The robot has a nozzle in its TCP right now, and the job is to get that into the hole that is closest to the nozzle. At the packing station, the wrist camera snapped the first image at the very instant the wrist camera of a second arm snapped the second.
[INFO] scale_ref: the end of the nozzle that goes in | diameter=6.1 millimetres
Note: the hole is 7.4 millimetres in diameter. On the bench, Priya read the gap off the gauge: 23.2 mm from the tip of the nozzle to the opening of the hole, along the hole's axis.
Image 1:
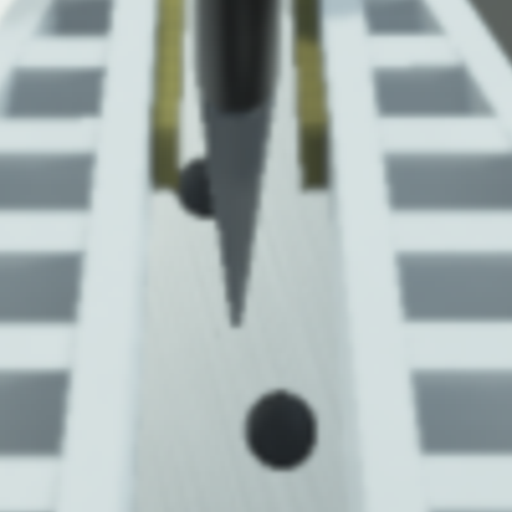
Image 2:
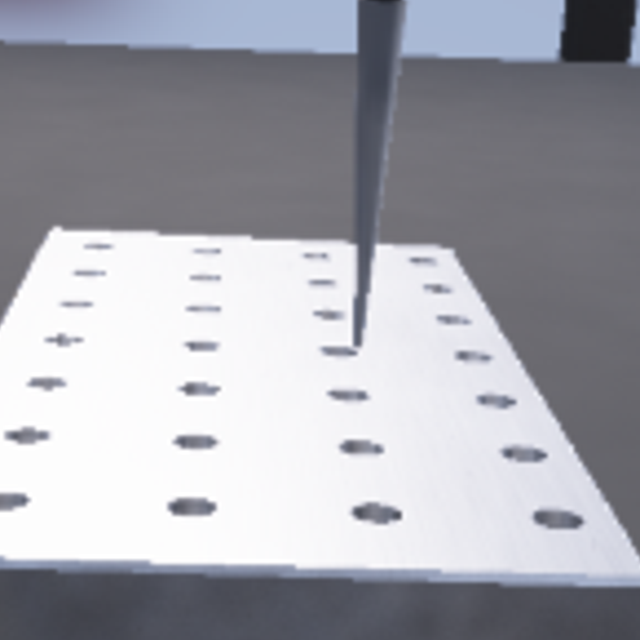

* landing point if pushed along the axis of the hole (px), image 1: [237, 428]
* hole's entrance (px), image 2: [376, 513]
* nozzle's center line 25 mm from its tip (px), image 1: [236, 194]
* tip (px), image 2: [358, 346]
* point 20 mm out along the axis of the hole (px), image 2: [387, 374]
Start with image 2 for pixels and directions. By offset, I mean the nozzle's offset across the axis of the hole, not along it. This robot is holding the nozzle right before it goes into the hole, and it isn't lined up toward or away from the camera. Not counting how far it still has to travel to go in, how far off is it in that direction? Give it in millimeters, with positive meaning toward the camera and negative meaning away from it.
-0.9 mm
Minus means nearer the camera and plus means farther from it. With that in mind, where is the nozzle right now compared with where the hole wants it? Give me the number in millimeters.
+0.9 mm
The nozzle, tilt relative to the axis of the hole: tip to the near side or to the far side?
far side
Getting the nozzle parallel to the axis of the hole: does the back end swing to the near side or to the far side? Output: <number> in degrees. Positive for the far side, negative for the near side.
2
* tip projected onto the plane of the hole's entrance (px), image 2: [346, 508]
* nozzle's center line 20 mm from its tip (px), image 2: [368, 195]
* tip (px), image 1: [236, 321]
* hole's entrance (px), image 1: [281, 430]
